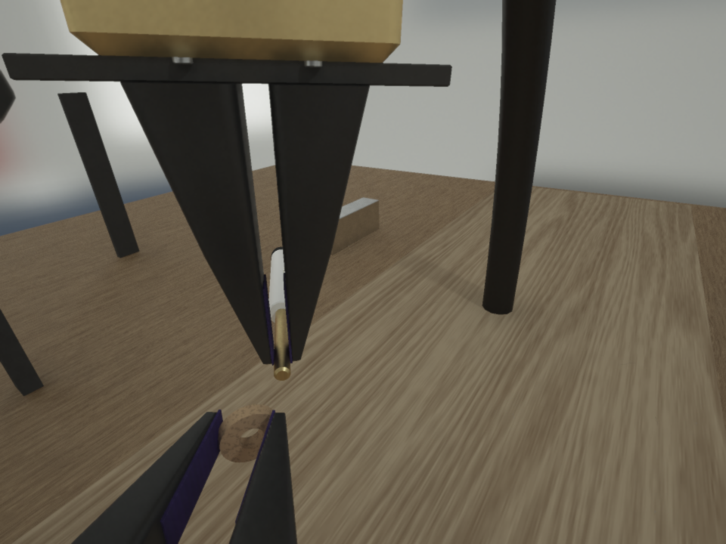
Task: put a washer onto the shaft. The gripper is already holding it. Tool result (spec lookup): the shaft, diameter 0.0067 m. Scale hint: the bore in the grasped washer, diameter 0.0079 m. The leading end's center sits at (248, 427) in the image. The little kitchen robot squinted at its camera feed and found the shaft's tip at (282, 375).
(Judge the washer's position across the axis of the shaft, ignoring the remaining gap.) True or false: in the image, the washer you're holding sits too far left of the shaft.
True
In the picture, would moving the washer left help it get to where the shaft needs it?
No
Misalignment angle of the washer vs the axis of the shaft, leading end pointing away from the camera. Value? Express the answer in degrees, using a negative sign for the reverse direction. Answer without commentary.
-0.1
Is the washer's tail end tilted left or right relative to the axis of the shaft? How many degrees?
Right, 16.0°
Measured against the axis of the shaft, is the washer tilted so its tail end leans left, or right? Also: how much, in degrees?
Right, 16.0°
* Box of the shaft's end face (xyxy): [276, 370, 288, 380]
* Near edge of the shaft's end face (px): (282, 370)
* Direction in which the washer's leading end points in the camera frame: [-0.46, -0.38, 0.80]
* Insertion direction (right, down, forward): [-0.20, -0.38, 0.90]
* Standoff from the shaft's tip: 25.4 mm
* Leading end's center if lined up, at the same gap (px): (282, 422)
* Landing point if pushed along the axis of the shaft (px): (253, 379)
